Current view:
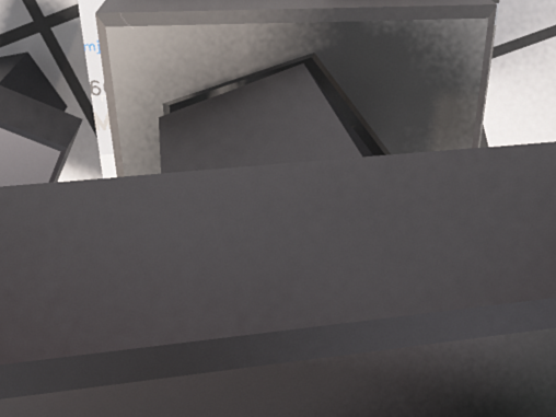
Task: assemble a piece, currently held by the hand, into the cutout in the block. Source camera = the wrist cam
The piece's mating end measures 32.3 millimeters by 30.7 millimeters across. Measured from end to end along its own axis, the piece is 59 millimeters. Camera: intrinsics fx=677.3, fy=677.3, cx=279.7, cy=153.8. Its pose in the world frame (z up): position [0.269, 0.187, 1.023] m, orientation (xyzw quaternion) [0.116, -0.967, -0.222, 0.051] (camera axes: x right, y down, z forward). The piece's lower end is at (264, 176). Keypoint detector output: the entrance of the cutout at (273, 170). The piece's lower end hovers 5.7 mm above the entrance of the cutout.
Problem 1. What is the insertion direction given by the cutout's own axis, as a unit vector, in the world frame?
[0.00, 0.00, -1.00]
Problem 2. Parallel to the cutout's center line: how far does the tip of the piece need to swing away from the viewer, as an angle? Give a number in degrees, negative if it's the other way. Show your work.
If it were straight, the piece would be seen about 28° from end-on
It's seen about 30° from end-on
Its back end leans 30 - 28 = 2° away from the viewer, so its tip points toward the viewer
Answer: 2
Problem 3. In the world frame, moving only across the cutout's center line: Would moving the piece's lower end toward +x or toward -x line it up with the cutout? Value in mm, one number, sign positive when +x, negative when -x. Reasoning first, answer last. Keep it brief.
Move to the right ≈ 1.3 mm, along [-0.95, -0.30, 0.00]
Move away from the viewer ≈ 2.2 mm, along [-0.30, 0.95, 0.00]
x: 1.3 × -0.95 + 2.2 × -0.3 = -1.9 mm
Answer: -1.9
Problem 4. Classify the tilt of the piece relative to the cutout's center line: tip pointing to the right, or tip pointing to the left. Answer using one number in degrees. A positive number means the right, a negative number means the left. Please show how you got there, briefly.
Tip at (264, 176)
30 mm back along its center line: (311, 318)
If it were straight, that would be at (272, 319)
The difference has a component of 38.5 px to the right
At about 10.06 px/mm, that's 38.5 / 10.06 = 3.8 mm
Its back end leans asin(3.8 / 30) = 7° that way, so its tip points to the left
Answer: -7
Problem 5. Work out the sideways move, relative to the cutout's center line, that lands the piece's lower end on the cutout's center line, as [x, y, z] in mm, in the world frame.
[-1.9, 1.7, 0.0]
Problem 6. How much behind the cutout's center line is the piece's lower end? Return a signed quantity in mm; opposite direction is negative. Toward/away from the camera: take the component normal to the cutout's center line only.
-2.2
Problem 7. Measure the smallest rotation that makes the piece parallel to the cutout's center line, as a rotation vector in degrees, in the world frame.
[-1, 7, 0]
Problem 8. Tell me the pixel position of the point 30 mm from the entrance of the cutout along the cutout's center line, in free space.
(284, 299)
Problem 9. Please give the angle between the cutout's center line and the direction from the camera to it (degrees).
28°
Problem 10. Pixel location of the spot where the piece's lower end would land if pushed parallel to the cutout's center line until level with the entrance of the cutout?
(263, 158)
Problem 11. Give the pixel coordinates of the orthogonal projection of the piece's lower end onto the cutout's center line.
(274, 189)
